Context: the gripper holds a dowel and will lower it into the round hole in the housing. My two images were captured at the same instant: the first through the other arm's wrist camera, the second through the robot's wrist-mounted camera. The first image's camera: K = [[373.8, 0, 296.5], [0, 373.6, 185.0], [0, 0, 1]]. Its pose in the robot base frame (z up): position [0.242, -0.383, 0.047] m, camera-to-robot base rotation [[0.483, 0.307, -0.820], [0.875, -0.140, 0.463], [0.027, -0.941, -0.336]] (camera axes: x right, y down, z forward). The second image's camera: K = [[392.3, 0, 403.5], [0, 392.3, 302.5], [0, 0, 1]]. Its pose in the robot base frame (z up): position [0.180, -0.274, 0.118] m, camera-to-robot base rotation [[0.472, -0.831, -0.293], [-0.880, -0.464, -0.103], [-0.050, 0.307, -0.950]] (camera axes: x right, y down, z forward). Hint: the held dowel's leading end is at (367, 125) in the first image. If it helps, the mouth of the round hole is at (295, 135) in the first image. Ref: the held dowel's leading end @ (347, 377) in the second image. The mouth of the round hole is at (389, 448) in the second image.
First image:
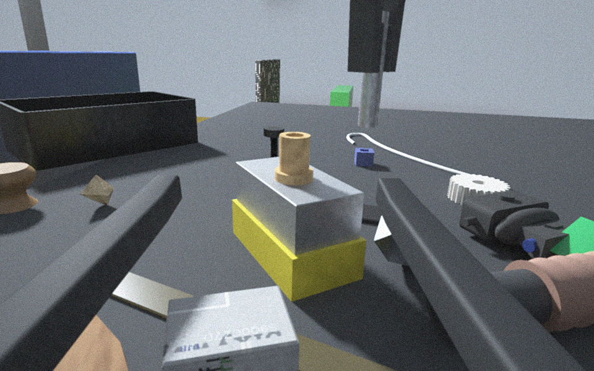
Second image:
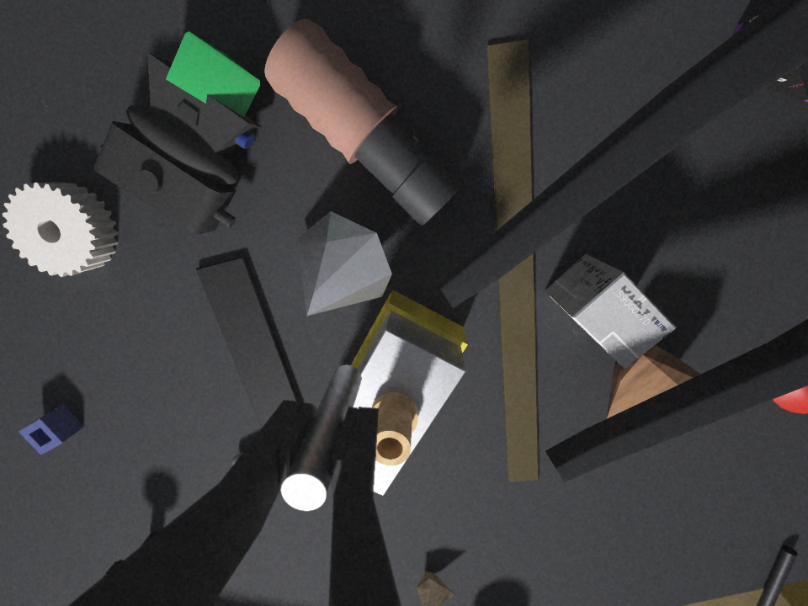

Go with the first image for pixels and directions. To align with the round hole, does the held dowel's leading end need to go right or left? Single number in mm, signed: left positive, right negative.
+31

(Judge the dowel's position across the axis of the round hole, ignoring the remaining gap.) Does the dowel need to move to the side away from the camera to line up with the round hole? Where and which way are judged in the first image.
Yes

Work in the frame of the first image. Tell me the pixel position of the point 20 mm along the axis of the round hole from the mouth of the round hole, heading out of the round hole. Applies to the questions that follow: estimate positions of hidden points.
(296, 87)

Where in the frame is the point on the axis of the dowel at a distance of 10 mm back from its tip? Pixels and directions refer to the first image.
(370, 101)

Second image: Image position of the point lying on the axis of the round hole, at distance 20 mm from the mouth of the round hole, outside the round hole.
(383, 496)

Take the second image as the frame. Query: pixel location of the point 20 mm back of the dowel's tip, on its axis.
(332, 418)

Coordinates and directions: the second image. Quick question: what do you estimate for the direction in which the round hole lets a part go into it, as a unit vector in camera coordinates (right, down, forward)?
[0.05, -0.31, 0.95]

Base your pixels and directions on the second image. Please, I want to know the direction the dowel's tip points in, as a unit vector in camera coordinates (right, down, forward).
[0.05, -0.31, 0.95]

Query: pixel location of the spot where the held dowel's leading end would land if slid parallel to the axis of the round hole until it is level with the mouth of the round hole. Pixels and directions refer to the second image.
(351, 368)

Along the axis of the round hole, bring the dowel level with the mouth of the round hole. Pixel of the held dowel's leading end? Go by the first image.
(366, 139)
